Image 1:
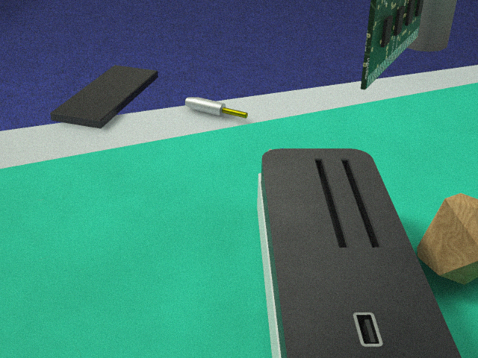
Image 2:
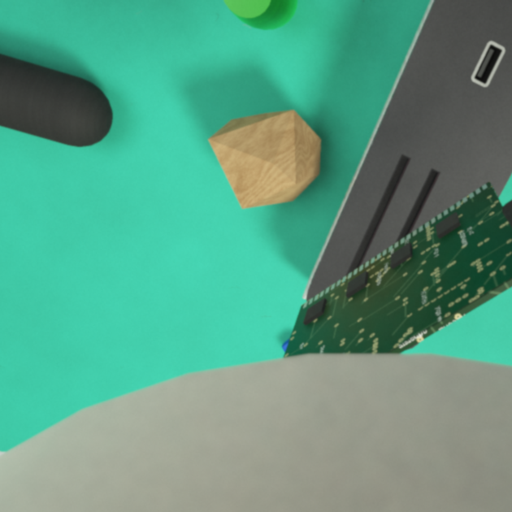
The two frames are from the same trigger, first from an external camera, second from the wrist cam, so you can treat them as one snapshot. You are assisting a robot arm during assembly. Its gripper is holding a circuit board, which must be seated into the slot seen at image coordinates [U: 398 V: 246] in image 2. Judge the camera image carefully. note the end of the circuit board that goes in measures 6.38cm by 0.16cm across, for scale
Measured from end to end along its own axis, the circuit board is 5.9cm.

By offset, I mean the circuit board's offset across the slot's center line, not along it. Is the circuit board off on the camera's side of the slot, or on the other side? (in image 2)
the camera's side
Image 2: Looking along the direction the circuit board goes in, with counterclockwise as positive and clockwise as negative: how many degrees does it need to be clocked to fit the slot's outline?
30°
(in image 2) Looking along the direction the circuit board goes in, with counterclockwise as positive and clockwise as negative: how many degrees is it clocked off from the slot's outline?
-30°
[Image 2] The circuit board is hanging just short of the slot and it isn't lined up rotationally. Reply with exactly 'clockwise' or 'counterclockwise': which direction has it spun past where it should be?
clockwise
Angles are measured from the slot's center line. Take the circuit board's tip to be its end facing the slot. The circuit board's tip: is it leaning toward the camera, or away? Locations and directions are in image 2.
toward
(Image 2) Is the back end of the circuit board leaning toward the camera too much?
No
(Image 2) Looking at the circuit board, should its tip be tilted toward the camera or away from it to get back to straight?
away
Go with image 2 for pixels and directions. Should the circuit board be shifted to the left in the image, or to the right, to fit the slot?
It should be shifted to the right.
